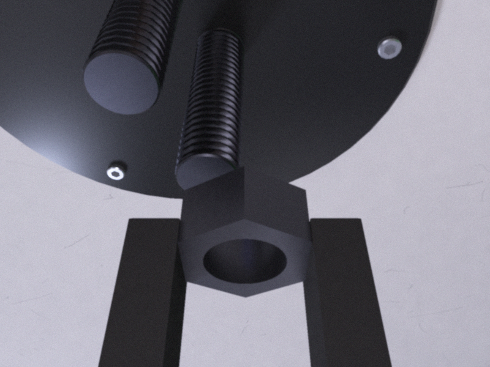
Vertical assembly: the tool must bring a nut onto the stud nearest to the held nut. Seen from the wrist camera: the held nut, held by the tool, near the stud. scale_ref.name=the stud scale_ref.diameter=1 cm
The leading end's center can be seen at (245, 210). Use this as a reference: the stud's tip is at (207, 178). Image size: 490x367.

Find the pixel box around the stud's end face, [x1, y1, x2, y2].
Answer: [175, 155, 239, 199]
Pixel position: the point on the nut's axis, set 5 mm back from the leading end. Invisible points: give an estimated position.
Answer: (245, 240)
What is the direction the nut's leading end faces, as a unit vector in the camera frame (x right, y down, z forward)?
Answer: [0.00, -0.75, 0.66]
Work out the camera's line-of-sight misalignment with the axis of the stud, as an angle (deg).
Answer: 47
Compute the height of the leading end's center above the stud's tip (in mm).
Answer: 7
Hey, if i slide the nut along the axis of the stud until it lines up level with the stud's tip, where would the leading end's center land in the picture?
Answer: (245, 175)
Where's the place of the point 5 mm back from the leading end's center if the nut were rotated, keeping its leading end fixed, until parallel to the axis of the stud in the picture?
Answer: (244, 239)
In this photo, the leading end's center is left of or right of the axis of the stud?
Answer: right
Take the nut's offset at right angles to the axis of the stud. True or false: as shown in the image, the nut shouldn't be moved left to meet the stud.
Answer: False
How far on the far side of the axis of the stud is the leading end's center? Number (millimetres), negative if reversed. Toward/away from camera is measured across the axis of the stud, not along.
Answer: -1
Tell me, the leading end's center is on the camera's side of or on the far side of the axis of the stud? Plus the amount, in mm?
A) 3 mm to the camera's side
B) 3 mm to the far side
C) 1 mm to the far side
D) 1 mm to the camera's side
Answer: D
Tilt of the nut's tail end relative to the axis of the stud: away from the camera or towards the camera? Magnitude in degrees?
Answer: 1° away
